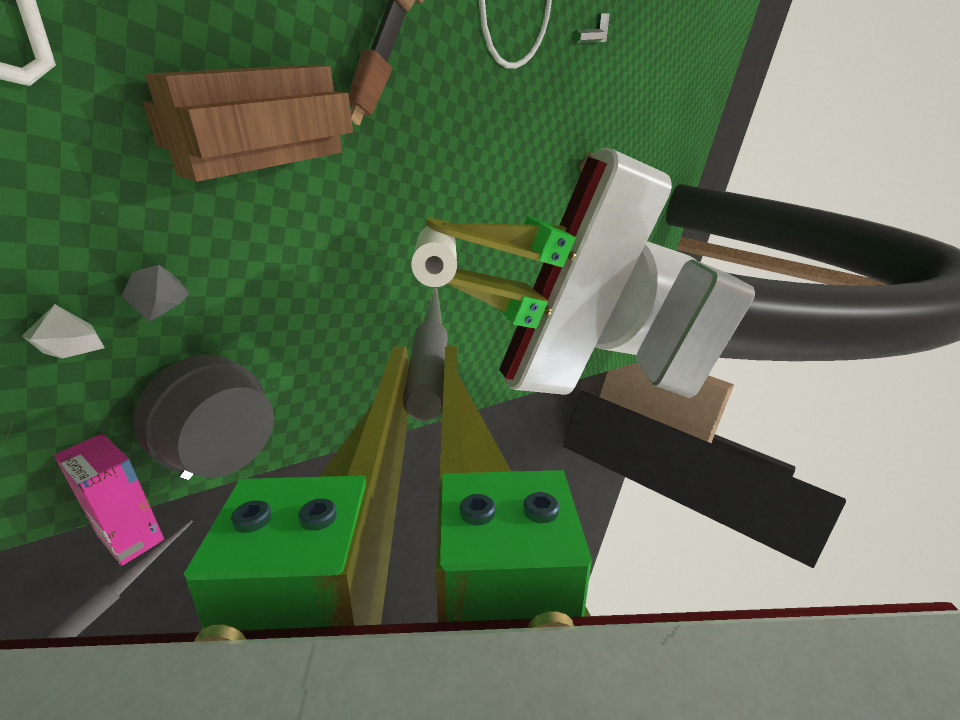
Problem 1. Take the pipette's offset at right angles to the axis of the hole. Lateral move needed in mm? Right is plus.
-1.5 mm
